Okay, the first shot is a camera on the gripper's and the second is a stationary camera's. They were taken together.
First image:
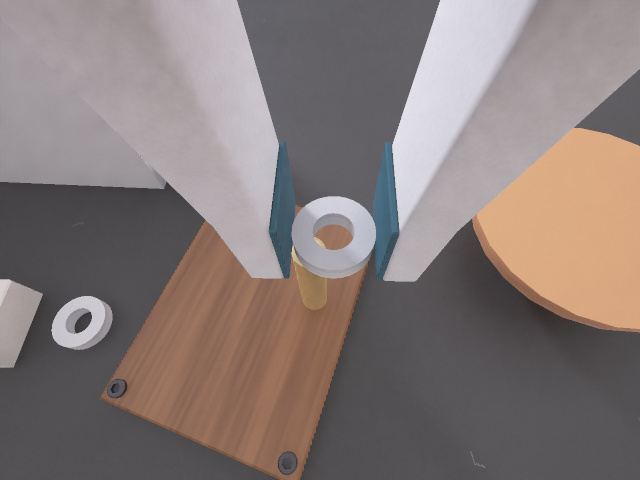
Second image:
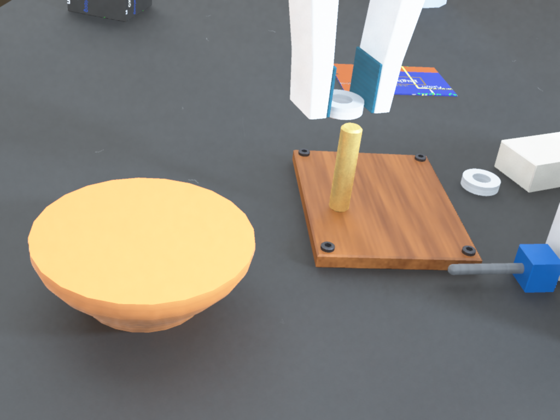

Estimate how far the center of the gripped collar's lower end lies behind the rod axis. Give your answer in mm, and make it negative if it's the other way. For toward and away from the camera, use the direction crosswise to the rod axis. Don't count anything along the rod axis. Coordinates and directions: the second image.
-2
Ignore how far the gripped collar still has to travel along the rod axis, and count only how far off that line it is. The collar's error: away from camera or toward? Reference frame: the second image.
Toward the camera.
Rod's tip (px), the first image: [308, 249]
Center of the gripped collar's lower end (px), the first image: [333, 241]
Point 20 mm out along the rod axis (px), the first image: [303, 213]
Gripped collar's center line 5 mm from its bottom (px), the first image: [333, 232]
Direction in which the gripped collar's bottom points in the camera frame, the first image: [0.03, 0.46, 0.89]
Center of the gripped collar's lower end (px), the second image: [339, 110]
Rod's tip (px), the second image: [352, 126]
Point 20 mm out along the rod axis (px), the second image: [358, 87]
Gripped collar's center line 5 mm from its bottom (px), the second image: [340, 100]
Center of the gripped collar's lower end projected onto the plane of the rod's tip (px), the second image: [336, 126]
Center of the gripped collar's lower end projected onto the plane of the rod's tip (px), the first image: [333, 254]
